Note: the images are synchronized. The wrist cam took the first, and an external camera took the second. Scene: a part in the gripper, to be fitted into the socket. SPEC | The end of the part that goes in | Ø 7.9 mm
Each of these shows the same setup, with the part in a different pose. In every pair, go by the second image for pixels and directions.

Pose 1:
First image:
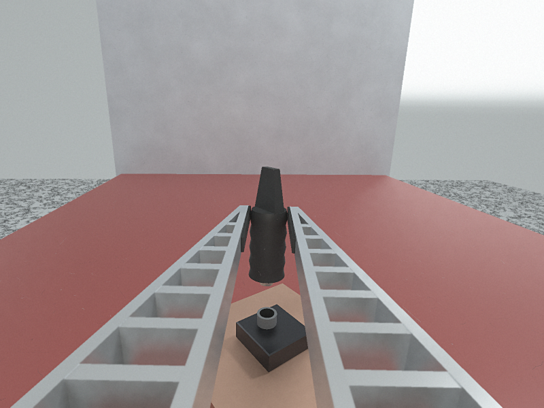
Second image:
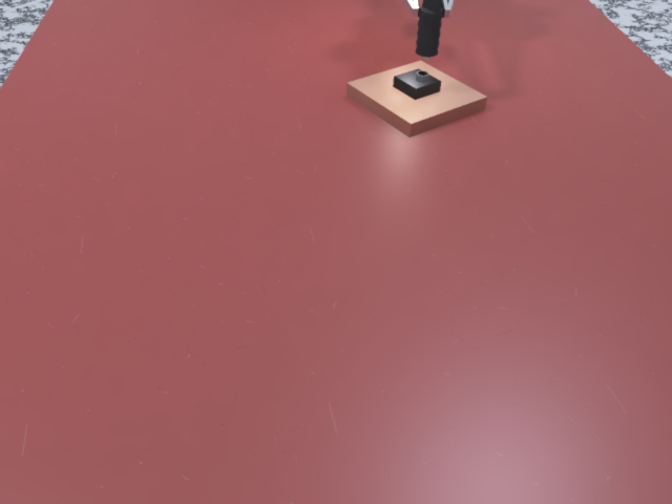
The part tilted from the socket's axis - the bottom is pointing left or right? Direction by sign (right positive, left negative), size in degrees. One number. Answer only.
0

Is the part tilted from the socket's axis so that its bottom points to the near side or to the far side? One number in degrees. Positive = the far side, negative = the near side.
+2
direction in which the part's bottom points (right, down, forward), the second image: [-0.02, 0.74, 0.67]

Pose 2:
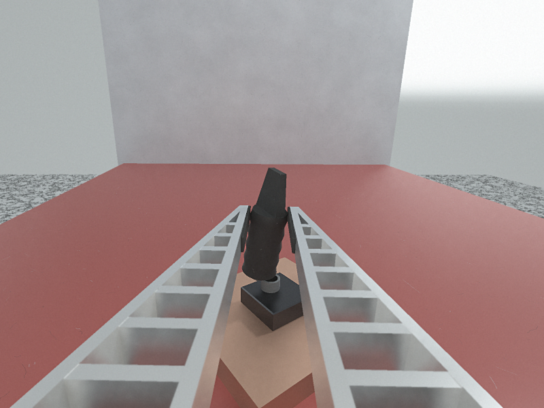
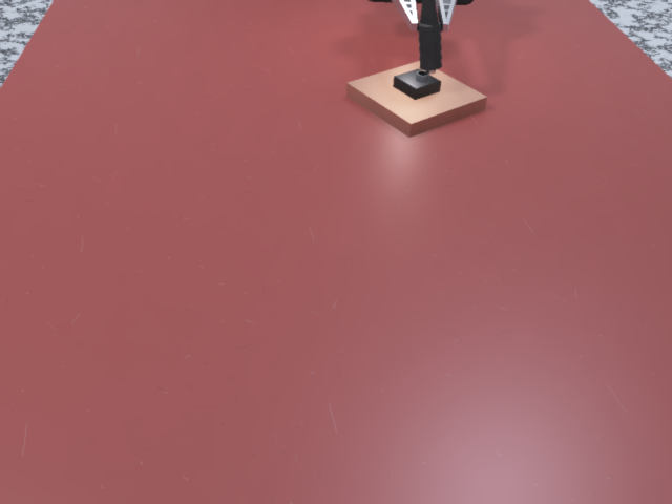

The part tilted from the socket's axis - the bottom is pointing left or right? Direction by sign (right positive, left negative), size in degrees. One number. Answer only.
+9

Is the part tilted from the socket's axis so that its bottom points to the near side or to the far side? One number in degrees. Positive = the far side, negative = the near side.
-5
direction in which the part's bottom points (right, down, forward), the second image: [0.11, 0.82, 0.56]

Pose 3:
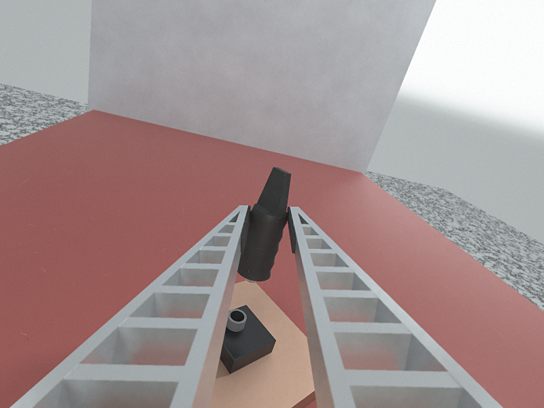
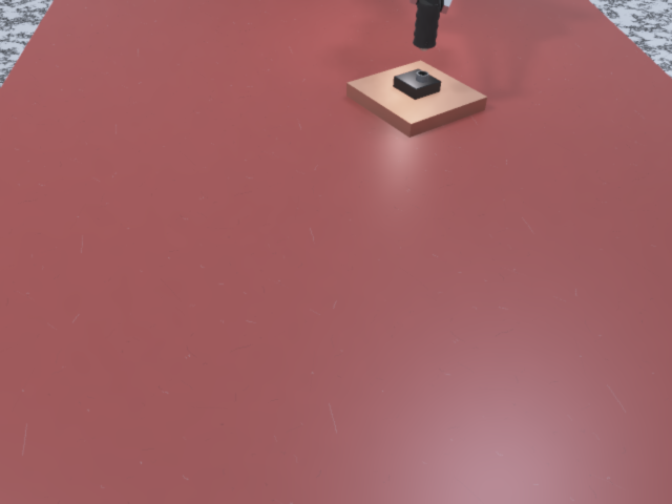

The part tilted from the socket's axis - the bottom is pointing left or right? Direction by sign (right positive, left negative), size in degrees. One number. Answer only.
-1

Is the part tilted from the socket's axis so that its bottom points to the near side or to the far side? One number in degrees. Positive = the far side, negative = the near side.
+5
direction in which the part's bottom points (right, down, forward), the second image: [-0.02, 0.70, 0.71]

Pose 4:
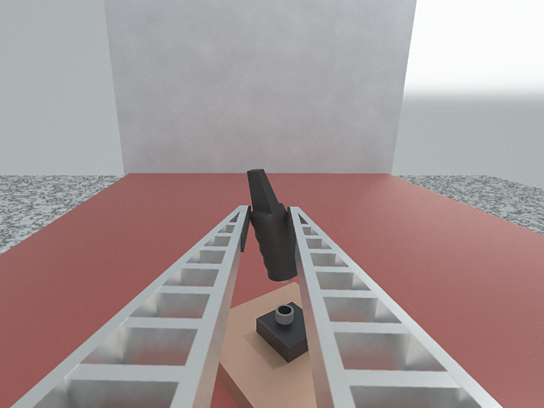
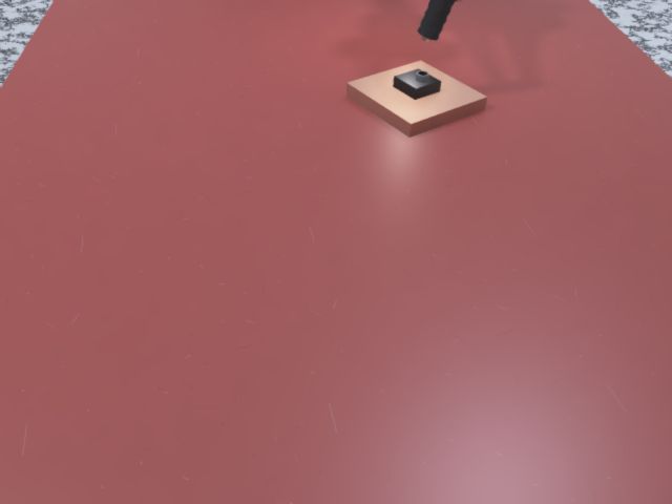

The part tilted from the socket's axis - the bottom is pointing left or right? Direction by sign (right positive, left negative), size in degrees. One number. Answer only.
-17
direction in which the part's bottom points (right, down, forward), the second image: [-0.32, 0.72, 0.62]

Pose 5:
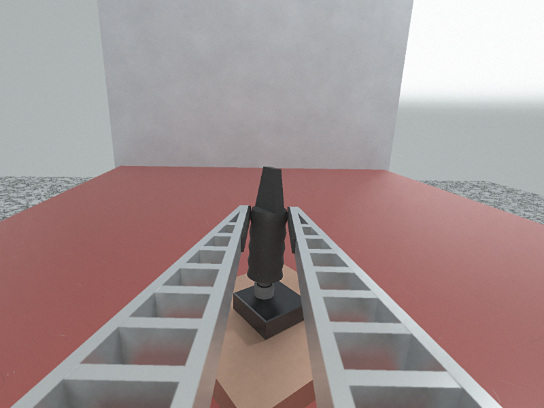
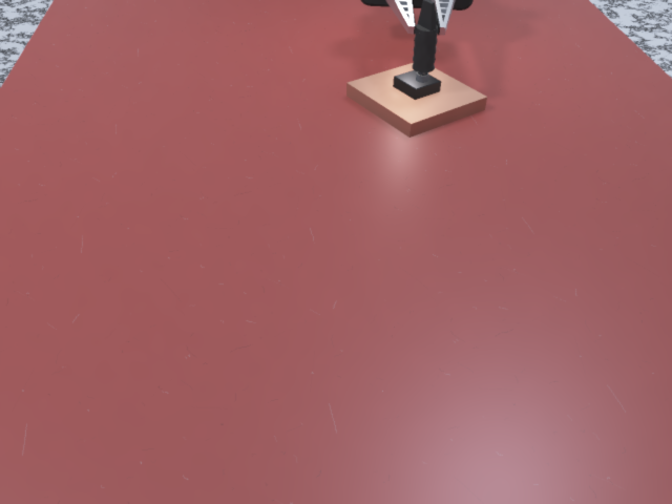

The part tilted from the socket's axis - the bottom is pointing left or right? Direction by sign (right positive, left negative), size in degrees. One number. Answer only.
+1

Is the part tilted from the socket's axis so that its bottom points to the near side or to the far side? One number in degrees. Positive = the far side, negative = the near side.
+3
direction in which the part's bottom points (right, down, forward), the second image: [0.00, 0.73, 0.68]
